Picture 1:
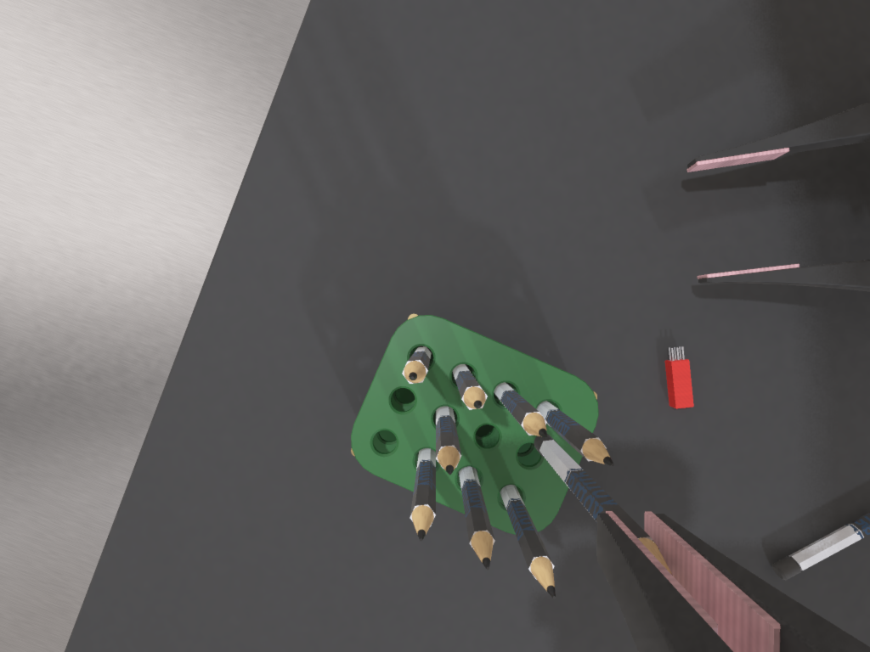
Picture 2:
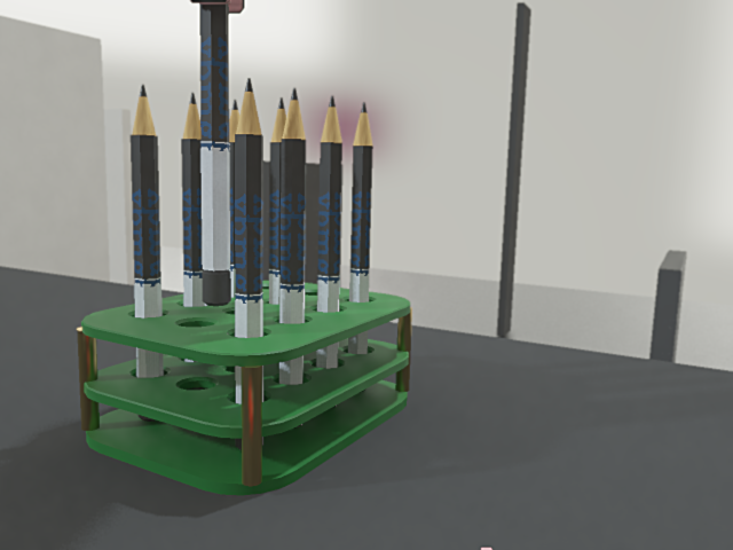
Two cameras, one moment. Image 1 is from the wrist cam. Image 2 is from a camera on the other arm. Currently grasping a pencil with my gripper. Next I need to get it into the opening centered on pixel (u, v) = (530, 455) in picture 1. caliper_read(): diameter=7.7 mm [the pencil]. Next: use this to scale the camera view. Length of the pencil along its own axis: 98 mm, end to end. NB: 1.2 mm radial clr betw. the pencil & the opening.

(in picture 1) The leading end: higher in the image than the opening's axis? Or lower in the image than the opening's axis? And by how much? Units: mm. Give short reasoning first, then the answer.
Leading end at [543, 442], opening at [530, 455]
Gap along the axis ≈ 6.3 mm
Pushed straight in, it lands at [539, 437]
Its miss has a component of 17.6 px up in the image
Scale that way ≈ 2.39 px/mm
Offset = 17.6 / 2.39 = 7.4 mm
So: 7.4 mm higher
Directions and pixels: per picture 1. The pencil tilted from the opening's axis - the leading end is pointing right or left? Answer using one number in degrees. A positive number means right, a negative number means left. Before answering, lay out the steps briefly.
Leading end at [543, 442]
50 mm back along its center line: [585, 489]
If it were straight, that would be at [585, 489]
The difference has a component of 0.0 px left
At about 3.49 px/mm, that's 0.0 / 3.49 = 0.0 mm
Its back end leans asin(0.0 / 50) = 0° that way
So: 0
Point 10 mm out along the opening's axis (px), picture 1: [535, 463]
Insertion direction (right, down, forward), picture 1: [0.00, -0.01, 1.00]
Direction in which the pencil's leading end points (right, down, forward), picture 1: [0.00, -0.01, 1.00]
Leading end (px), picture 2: [216, 304]
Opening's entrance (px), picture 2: [196, 322]
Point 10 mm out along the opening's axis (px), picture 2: [196, 287]
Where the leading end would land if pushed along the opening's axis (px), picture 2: [217, 326]
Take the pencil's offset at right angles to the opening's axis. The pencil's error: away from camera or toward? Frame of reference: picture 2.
Toward the camera.
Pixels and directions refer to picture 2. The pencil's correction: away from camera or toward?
Away from the camera.
